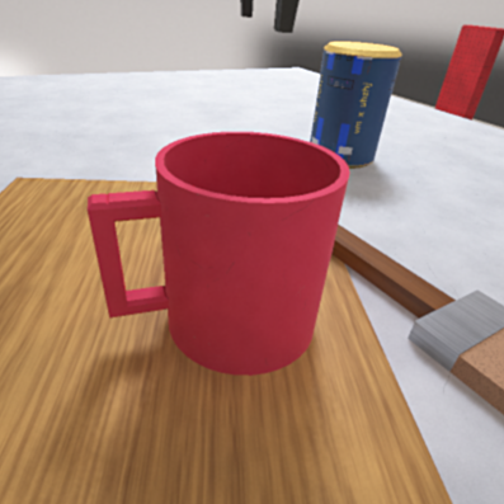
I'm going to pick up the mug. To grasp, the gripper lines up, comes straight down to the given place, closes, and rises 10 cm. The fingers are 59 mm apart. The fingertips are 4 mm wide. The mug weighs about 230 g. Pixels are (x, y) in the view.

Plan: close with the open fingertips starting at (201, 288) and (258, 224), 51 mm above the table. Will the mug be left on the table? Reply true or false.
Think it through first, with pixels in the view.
Way in: clear.
The fingers overlap it by 39 mm from their tips.
Width at the pads: 3 mm
Once gripped, the pads press on it head-on.
Weight: about 230 g
Center of mass: (234, 262), 35 mm horizontally from the middle of where it's gripped
The pads can hold that.
Answer: false
